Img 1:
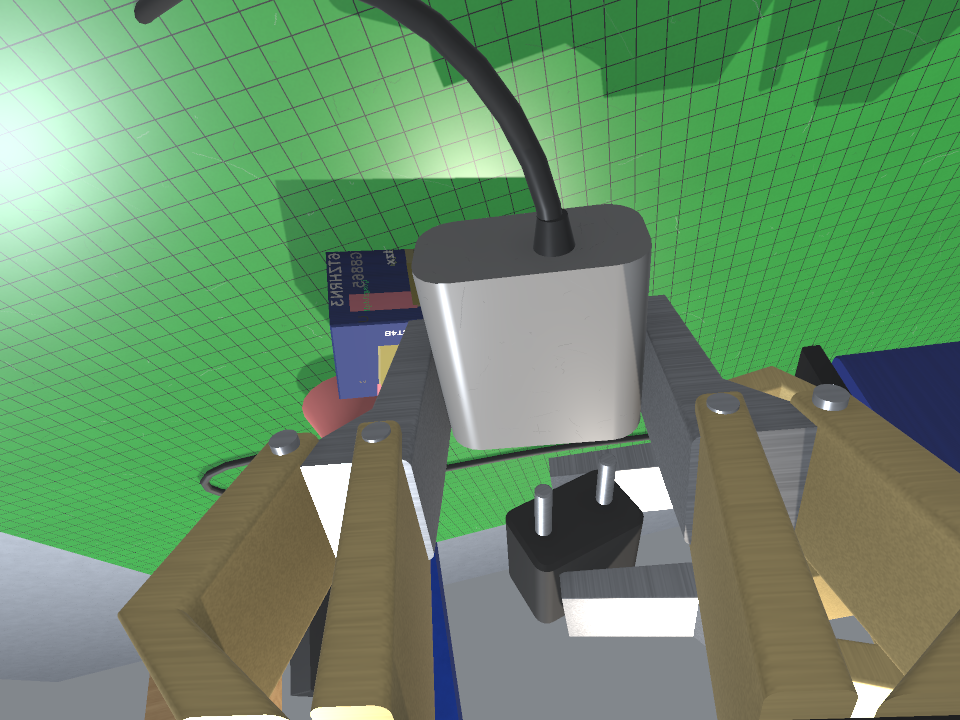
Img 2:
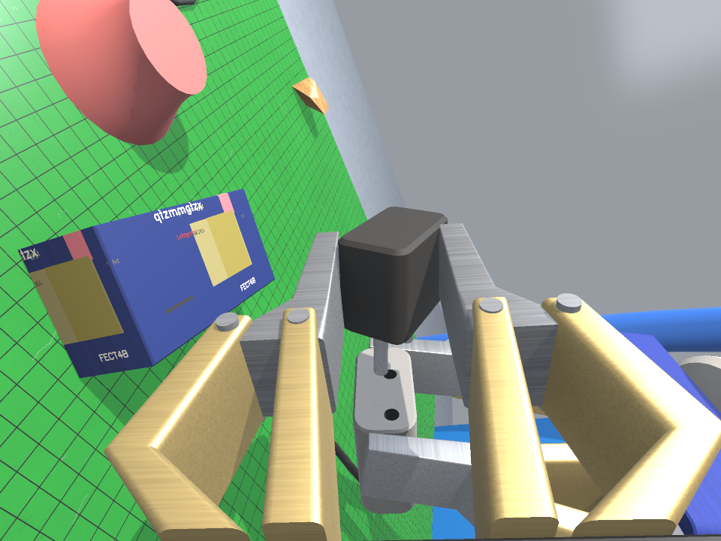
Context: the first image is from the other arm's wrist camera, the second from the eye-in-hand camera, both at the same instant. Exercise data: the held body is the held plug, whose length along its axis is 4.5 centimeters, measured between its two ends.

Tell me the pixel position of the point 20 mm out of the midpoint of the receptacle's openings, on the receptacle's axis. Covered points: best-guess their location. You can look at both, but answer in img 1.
(567, 471)
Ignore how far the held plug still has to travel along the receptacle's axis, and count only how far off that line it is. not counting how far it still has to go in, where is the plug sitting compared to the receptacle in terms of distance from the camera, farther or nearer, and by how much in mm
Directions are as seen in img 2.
nearer, 2.0 mm
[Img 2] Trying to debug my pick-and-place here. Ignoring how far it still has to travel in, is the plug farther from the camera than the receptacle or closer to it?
Closer
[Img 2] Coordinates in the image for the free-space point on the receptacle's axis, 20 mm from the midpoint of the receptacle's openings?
(389, 349)
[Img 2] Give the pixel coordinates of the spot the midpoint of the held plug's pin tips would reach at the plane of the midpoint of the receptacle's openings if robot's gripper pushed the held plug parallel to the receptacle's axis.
(395, 397)
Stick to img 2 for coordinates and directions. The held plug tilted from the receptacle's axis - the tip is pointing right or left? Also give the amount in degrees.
Left, 2.0°
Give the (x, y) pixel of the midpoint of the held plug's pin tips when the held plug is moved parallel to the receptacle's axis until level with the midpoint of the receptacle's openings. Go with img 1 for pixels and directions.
(574, 421)
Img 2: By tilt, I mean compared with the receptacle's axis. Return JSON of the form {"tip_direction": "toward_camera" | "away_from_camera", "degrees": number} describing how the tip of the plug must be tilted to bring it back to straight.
{"tip_direction": "away_from_camera", "degrees": 3.8}
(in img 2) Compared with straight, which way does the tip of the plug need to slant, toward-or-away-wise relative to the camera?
Away from the camera
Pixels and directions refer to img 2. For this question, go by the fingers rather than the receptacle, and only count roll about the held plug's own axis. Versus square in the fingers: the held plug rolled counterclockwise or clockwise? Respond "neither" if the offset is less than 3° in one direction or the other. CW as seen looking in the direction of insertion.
Clockwise
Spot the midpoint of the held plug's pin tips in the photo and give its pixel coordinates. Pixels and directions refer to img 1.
(576, 473)
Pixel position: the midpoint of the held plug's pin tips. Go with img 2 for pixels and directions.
(394, 355)
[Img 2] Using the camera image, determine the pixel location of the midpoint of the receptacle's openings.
(390, 393)
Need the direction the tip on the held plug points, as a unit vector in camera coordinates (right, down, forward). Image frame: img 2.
[0.03, 0.90, 0.44]
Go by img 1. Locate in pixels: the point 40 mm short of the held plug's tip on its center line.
(571, 563)
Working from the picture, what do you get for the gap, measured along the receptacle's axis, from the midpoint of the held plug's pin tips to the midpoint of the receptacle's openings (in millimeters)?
19.0 mm
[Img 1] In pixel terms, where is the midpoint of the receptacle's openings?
(564, 417)
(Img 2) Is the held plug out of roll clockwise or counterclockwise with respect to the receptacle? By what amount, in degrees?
Clockwise, 28.2°
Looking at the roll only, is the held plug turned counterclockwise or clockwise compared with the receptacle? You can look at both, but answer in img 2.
Clockwise
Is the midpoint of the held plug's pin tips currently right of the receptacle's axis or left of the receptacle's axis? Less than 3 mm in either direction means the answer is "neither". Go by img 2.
neither
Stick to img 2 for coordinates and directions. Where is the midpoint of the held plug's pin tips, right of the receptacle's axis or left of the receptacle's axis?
Right
